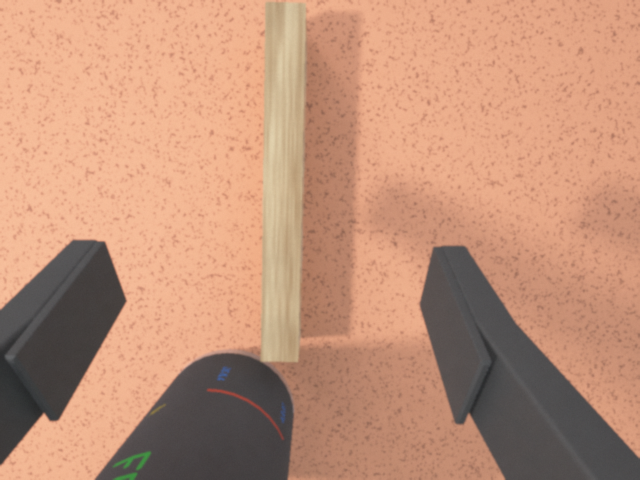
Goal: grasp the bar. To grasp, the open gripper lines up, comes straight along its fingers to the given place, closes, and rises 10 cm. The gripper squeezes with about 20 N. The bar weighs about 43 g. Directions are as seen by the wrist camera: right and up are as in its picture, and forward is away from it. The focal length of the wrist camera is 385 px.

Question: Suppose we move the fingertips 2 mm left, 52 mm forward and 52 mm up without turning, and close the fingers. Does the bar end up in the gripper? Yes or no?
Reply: No

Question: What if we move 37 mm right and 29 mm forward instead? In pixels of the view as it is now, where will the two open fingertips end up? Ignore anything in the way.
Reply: (278, 264) and (513, 268)

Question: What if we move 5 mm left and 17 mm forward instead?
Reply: (132, 267) and (394, 271)

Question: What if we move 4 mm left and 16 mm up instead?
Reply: (101, 209) and (409, 214)

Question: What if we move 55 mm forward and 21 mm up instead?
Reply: (191, 206) and (387, 209)

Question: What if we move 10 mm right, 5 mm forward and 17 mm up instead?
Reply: (166, 204) and (459, 209)

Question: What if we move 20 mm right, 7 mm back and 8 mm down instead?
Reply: (186, 308) and (517, 312)
